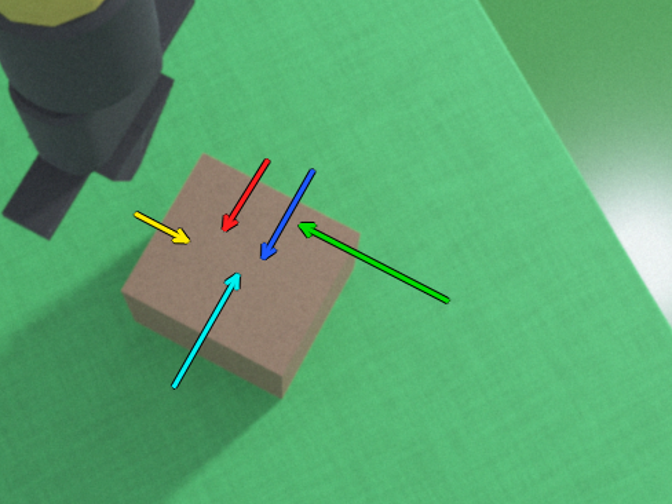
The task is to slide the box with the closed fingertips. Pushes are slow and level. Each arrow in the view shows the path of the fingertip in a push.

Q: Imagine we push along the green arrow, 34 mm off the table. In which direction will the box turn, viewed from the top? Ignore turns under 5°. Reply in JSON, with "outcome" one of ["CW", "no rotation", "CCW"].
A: {"outcome": "CCW"}
